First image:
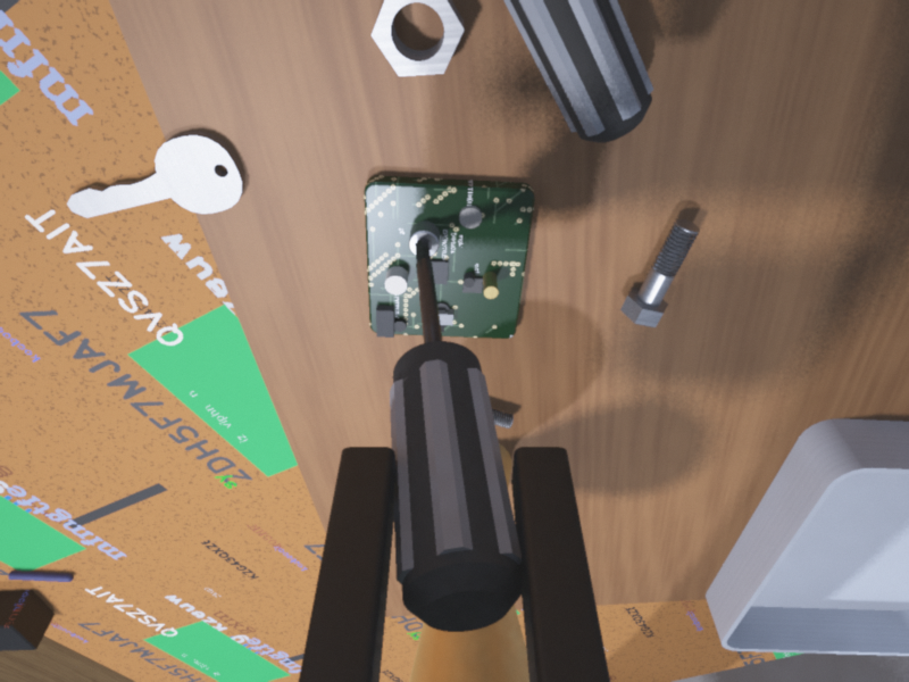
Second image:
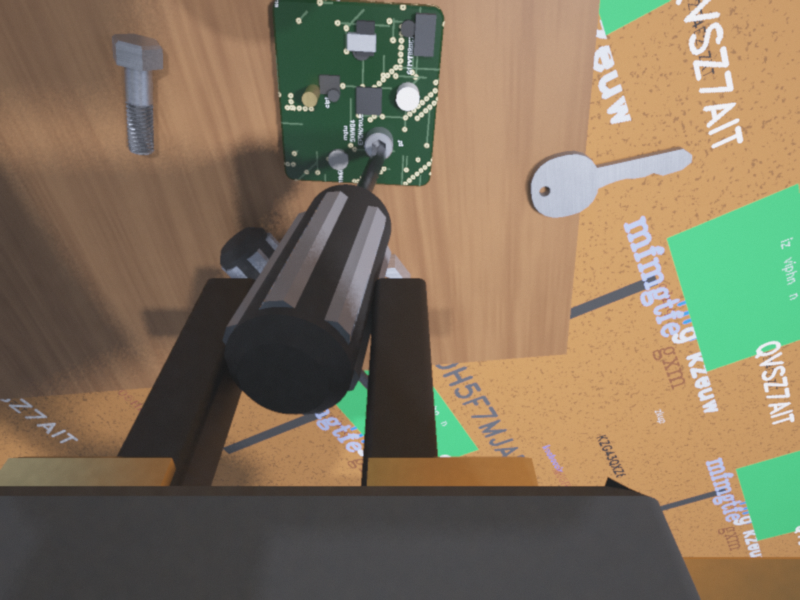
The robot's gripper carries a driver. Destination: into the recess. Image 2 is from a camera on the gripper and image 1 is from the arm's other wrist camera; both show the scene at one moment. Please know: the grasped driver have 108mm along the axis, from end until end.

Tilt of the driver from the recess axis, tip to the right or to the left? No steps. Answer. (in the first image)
Left

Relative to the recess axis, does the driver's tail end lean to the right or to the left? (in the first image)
Right

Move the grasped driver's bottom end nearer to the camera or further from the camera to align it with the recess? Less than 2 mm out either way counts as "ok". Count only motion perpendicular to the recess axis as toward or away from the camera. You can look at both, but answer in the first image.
ok

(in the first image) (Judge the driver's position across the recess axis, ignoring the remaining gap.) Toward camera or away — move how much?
0.8 mm away from the camera.

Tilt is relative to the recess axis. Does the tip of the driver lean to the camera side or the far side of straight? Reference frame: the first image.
It leans to the camera side, by 2°.

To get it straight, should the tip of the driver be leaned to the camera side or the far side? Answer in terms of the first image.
Lean it 2° to the far side.
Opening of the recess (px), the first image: (423, 245)
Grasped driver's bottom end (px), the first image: (421, 245)
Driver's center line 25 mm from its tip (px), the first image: (428, 297)
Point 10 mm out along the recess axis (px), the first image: (422, 263)
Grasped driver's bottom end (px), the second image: (380, 152)
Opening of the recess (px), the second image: (378, 147)
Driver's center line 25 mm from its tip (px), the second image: (368, 180)
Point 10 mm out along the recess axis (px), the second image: (377, 159)
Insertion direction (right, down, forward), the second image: [0.00, -0.58, 0.81]
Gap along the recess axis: 1.8 mm
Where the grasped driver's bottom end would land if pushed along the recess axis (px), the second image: (380, 150)
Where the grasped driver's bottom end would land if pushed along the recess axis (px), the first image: (422, 242)

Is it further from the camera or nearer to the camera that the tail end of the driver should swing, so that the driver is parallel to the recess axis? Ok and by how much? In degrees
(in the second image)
2° further

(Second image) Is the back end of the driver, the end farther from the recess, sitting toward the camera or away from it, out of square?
Toward the camera
